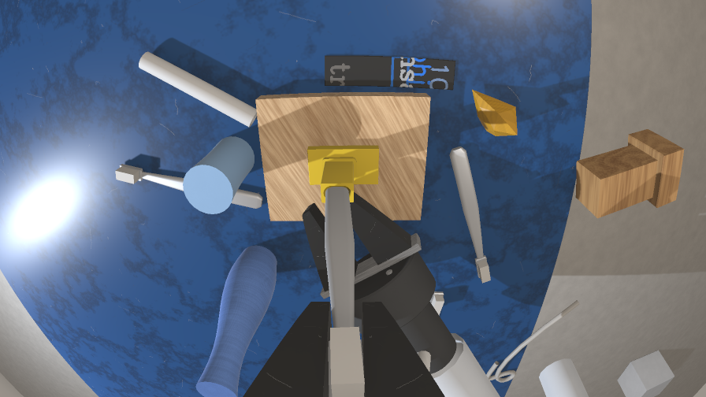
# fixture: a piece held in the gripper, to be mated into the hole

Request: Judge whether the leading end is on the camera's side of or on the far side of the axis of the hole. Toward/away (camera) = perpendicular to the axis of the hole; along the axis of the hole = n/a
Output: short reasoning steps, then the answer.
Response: Leading end at (336, 189), hole at (337, 193)
Gap along the axis ≈ 0.4 mm
Pushed straight in, it lands at (337, 189)
Its miss has a component of 3.6 px towards the camera
Scale that way ≈ 1.43 px/mm
Offset = 3.6 / 1.43 = 2.5 mm
Answer: camera's side
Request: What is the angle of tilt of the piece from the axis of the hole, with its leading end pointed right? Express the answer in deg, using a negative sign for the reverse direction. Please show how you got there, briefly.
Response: Leading end at (336, 189)
50 mm back along its center line: (338, 233)
If it were straight, that would be at (332, 235)
The difference has a component of 5.9 px right
At about 2.02 px/mm, that's 5.9 / 2.02 = 2.9 mm
Its rear end leans asin(2.9 / 50) = 3° that way, so its leading end points left
Answer: -3
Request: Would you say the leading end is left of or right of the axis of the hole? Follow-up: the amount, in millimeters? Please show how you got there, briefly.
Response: Leading end at (336, 189), hole at (337, 193)
Gap along the axis ≈ 0.4 mm
Pushed straight in, it lands at (337, 189)
Its miss has a component of 0.6 px left
Scale that way ≈ 1.6 px/mm
Offset = 0.6 / 1.6 = 0.4 mm
Answer: 0.4 mm left
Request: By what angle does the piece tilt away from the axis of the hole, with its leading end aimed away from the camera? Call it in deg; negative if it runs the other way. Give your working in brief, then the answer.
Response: If it were straight, the piece would be seen about 27° from end-on
It's seen about 26° from end-on
Its rear end leans 27 - 26 = 1° towards the camera, so its leading end points away from the camera
Answer: 1
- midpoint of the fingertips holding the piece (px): (346, 317)
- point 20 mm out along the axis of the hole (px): (335, 209)
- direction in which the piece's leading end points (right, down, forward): [-0.06, -0.46, 0.89]
